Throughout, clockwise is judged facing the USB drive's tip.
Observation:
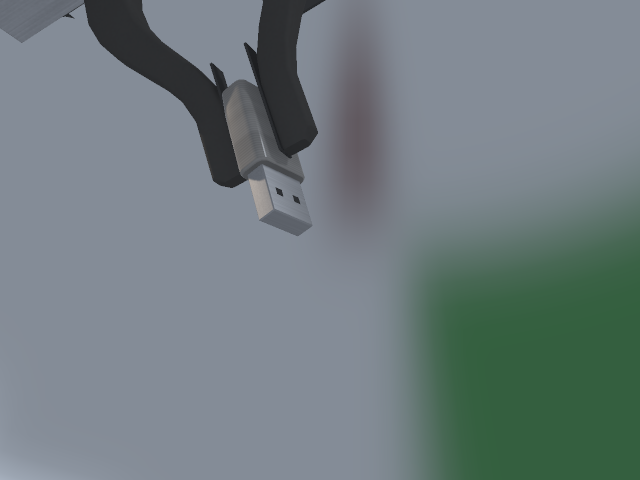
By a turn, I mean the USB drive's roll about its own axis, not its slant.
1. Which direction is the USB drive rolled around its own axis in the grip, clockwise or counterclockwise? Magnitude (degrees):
counterclockwise, 13°
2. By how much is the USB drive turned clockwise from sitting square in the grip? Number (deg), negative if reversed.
-13
